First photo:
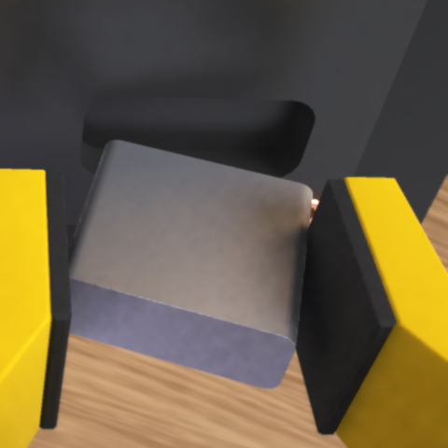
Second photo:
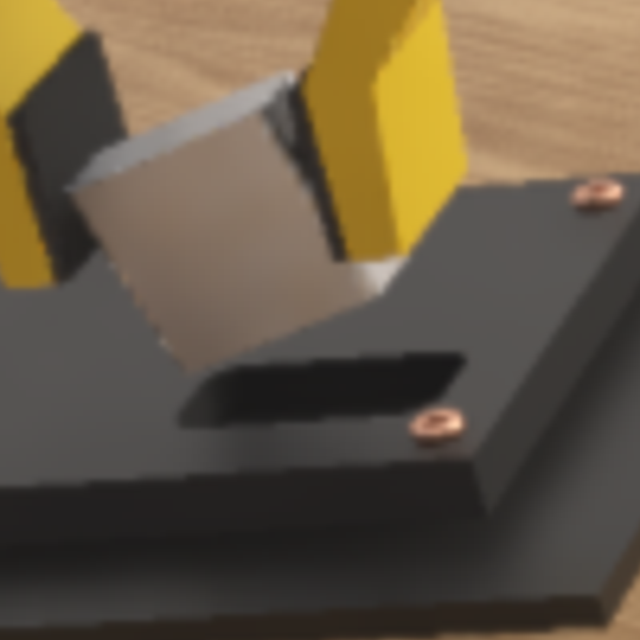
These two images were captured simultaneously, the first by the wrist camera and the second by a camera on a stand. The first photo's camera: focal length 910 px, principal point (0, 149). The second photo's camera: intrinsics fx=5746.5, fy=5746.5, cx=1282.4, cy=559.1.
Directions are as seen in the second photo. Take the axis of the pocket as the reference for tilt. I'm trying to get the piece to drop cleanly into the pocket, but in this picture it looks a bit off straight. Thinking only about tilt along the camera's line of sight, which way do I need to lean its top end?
Toward the camera
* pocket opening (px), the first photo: (195, 139)
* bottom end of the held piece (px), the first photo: (201, 189)
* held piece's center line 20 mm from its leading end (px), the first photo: (173, 309)
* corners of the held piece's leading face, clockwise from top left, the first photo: (106, 136), (316, 186), (295, 241), (98, 191)
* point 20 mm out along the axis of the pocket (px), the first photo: (219, 252)
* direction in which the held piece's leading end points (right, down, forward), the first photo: [0.31, -0.66, 0.68]
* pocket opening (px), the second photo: (320, 389)
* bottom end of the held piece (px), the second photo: (294, 315)
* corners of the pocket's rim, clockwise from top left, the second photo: (213, 366), (477, 348), (431, 413), (163, 431)
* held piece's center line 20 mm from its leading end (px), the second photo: (195, 160)
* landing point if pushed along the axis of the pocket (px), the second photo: (315, 391)
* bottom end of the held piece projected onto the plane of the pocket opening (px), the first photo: (191, 141)
